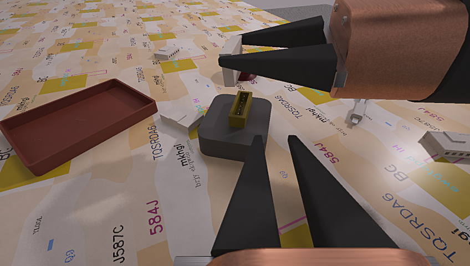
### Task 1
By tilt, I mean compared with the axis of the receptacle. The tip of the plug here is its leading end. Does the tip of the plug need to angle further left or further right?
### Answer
Further left

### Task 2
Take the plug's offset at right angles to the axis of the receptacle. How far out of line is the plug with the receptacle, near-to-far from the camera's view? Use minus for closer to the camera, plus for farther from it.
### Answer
-2.8 mm

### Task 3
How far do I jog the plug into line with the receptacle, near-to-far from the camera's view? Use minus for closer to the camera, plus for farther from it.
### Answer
+2.8 mm

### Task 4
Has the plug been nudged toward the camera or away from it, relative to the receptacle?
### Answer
Toward it

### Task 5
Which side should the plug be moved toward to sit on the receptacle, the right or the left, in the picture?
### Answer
right

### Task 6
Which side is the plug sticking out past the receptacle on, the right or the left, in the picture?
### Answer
left

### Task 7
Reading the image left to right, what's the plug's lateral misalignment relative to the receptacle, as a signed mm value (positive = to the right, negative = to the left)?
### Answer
-6.6 mm
